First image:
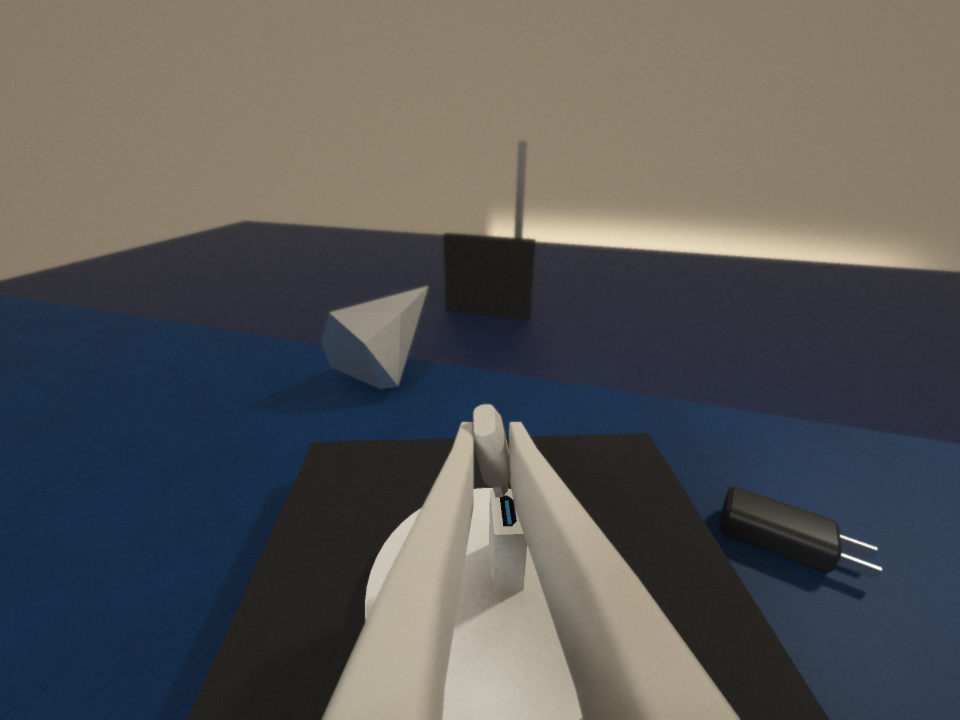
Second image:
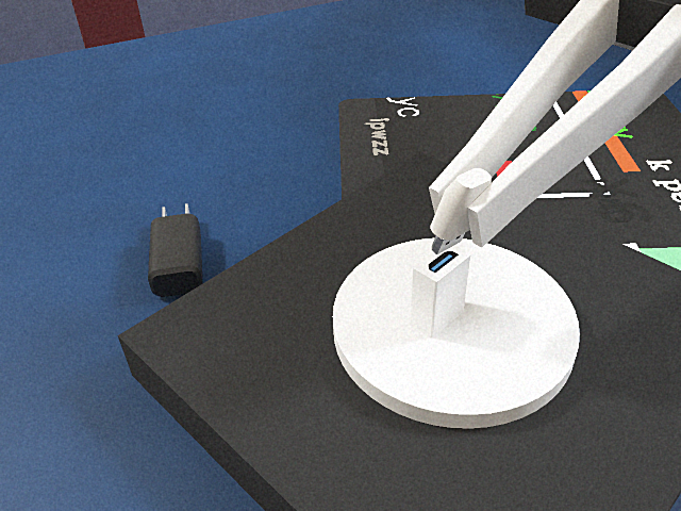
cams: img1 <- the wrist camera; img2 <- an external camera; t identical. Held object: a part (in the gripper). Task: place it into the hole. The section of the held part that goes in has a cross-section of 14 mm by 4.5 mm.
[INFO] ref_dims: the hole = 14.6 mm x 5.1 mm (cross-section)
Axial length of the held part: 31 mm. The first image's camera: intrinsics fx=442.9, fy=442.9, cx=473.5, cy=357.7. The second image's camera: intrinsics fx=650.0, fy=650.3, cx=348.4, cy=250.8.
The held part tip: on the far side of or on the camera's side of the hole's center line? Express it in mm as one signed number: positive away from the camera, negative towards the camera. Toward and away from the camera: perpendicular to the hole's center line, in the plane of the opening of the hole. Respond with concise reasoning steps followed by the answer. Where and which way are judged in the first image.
The first image: tip at (500, 480), hole at (508, 510)
The second image: tip at (444, 244), hole at (442, 260)
Let g be the gap along the axis, d the offset away from the first image's camera, and s the offset to the right in the first image
s ≈ -3.1 mm
In the first image it looks 9.8 mm out along the axis: 0.69 g + 0.73 d + 0.01 s = 9.8
In the second image it looks 5.8 mm out along the axis: 0.76 g - 0.48 d + 0.44 s = 5.8
Solving: g = 11.2 mm, d = 2.9 mm
So: 2.9
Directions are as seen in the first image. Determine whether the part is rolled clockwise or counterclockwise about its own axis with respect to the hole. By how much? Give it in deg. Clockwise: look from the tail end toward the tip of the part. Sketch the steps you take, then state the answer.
Across its tip, its midline runs from (494, 481) to (507, 480)
Matched to the hole, that would run from (494, 482) to (507, 479)
So it's rolled about 2° clockwise
So: clockwise, 2°
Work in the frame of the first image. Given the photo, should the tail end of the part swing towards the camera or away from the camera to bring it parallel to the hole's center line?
away
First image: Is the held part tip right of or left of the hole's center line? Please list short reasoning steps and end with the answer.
Tip at (500, 480), hole at (508, 510)
Gap along the axis ≈ 11.3 mm
Pushed straight in, it lands at (500, 503)
Its miss has a component of 8.5 px left
Scale that way ≈ 2.73 px/mm
Offset = 8.5 / 2.73 = 3.1 mm
So: left
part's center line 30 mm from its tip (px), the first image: (484, 421)
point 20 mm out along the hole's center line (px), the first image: (510, 468)
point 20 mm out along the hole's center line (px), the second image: (445, 218)
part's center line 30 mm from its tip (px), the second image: (473, 180)
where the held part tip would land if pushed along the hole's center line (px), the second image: (442, 268)
